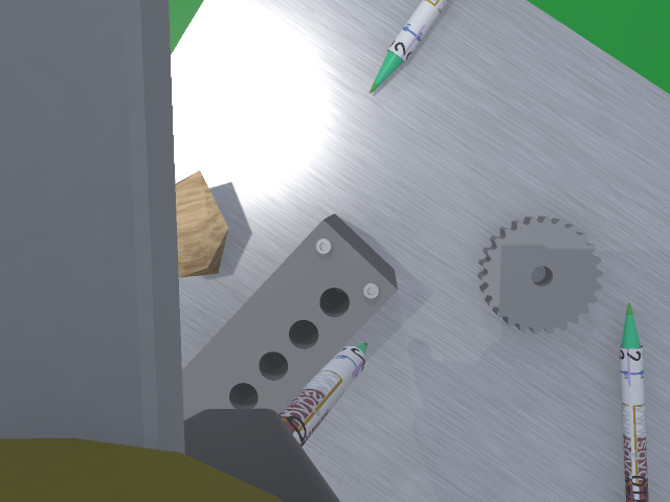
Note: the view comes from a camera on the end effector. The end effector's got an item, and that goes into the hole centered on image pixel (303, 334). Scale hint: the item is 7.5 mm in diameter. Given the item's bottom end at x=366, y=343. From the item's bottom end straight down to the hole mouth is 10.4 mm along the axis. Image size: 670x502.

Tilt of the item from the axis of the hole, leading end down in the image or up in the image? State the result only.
Up

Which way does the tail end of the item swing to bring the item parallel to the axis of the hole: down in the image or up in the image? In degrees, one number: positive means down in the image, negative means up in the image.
-2

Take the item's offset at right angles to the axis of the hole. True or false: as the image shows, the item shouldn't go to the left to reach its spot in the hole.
False

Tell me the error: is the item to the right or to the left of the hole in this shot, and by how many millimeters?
To the right, 19 millimeters
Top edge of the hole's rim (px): x=303, y=319
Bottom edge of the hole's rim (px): x=303, y=349
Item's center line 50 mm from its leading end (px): x=307, y=410
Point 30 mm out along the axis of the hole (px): x=289, y=361
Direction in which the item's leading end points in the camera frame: [0.29, -0.13, 0.95]
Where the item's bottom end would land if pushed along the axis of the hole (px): x=366, y=335
